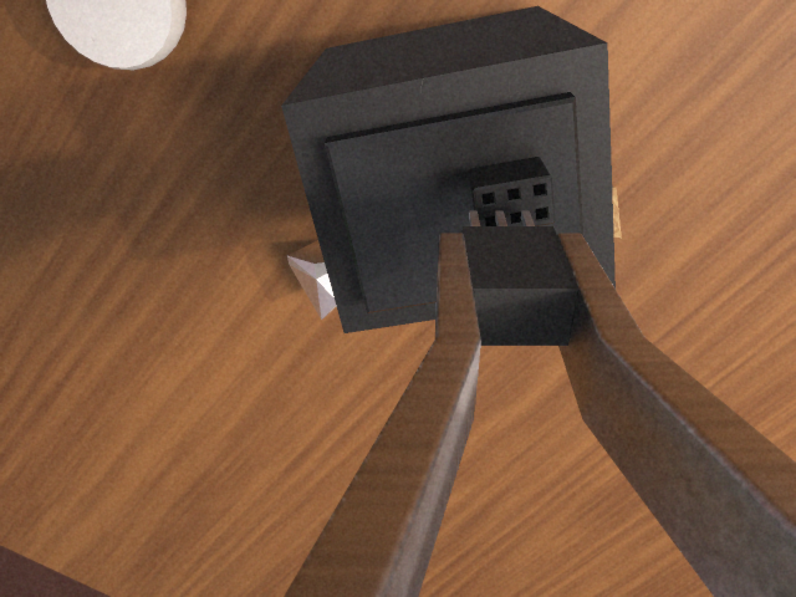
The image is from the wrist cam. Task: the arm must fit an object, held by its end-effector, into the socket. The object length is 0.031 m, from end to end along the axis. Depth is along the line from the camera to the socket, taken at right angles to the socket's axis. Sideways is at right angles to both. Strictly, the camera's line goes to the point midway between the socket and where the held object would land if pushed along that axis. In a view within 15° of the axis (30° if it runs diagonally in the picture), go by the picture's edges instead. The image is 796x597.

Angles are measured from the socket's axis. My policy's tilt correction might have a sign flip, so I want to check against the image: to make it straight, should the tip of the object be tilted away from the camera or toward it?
The tip should be tilted away from the camera.
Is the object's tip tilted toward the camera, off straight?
Yes.
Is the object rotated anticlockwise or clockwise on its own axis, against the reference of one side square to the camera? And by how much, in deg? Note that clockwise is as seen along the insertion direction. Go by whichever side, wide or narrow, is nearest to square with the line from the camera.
Clockwise, 18°
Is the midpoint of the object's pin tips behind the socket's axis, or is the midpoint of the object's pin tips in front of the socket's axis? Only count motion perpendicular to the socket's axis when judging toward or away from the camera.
Behind
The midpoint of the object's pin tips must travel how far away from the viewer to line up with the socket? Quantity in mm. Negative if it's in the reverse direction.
-1.2
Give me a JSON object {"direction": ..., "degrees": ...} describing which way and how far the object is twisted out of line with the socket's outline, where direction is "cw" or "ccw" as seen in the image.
{"direction": "cw", "degrees": 11}
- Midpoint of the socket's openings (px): [515, 206]
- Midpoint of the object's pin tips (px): [497, 225]
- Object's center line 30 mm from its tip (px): [521, 315]
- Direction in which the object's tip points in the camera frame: [0.00, -0.56, 0.83]
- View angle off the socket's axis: 23°
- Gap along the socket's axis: 3.2 mm
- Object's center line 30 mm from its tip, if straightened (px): [520, 301]
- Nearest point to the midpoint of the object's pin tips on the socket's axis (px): [517, 212]
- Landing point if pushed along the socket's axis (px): [496, 219]
